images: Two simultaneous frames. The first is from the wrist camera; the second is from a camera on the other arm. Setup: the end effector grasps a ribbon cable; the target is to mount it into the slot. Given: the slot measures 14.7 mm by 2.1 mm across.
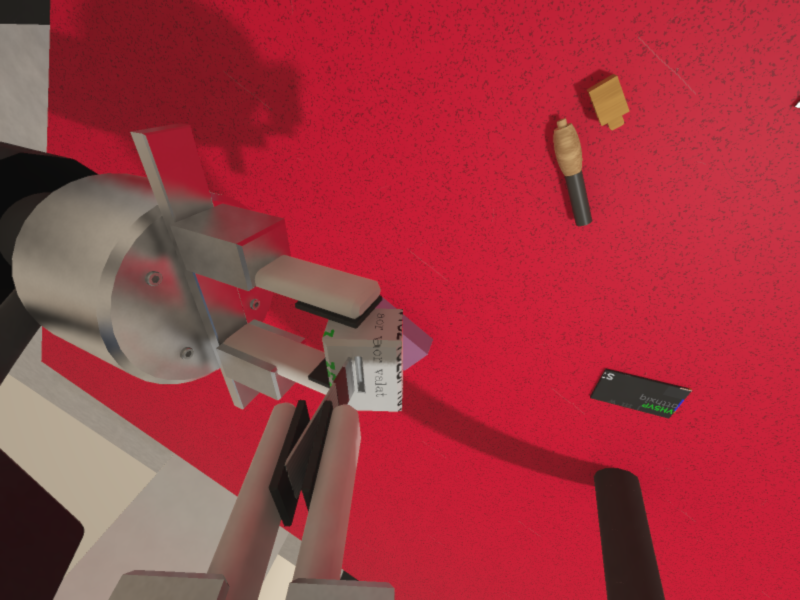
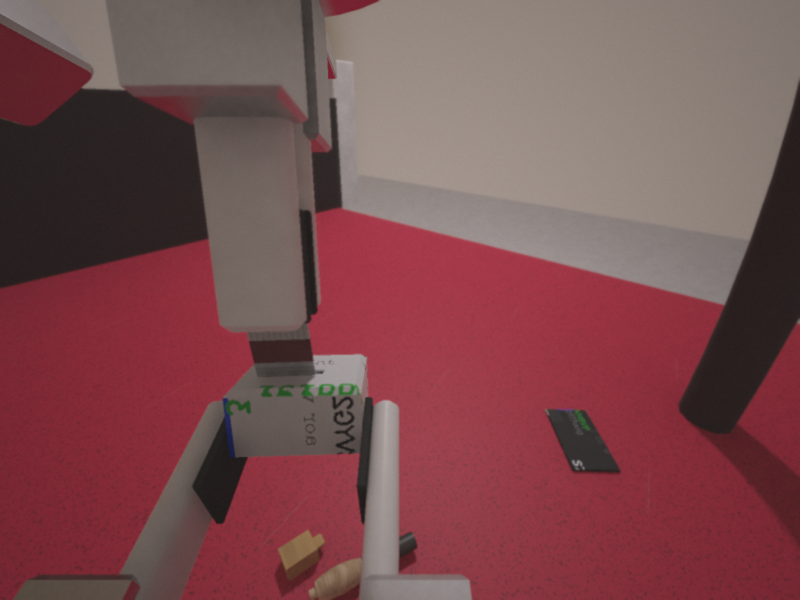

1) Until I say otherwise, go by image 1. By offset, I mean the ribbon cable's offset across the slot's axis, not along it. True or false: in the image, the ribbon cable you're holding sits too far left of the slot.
True
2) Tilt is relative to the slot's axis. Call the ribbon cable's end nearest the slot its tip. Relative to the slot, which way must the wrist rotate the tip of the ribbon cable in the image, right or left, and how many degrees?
Left, 14 degrees
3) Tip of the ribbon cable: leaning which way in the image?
Right
